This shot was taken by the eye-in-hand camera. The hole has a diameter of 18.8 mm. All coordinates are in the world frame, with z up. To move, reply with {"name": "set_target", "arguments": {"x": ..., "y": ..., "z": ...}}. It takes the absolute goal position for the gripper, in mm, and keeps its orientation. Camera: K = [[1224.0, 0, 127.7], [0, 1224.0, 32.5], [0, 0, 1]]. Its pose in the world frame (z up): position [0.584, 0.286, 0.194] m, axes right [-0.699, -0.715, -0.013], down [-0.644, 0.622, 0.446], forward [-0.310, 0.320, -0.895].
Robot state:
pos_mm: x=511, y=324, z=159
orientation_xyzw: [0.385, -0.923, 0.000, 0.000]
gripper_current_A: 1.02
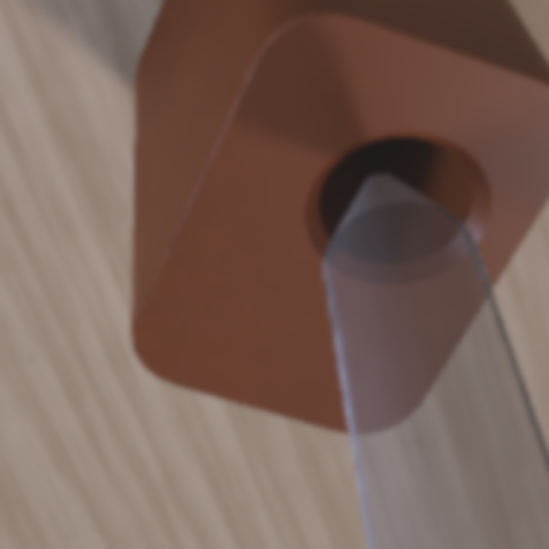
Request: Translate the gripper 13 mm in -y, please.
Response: {"name": "set_target", "arguments": {"x": 511, "y": 311, "z": 159}}

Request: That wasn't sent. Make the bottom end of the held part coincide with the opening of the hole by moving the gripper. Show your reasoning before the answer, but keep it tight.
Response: Now at x=511, y=324, z=159
Move by x=-7, y=2, z=-4
x: 511 - 7 = 504
y: 324 + 2 = 326
z: 159 - 4 = 155
Final answer: {"name": "set_target", "arguments": {"x": 504, "y": 326, "z": 155}}
